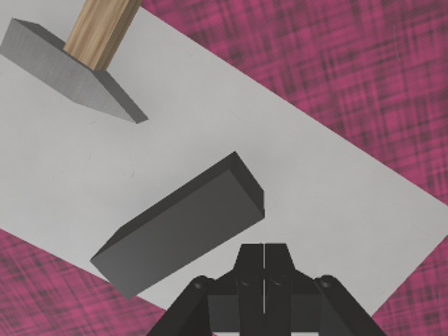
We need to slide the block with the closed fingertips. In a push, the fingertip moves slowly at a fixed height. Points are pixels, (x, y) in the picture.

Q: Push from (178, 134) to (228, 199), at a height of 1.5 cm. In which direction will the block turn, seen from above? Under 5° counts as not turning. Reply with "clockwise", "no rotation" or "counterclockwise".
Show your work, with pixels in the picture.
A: In the picture, it goes mostly down.
The center of mass is at (182, 223). Projected to the push's height, it's at (186, 217).
The push's line passes right of the center of mass.
Pushing down, right of the center of mass, turns it clockwise.
Answer: clockwise
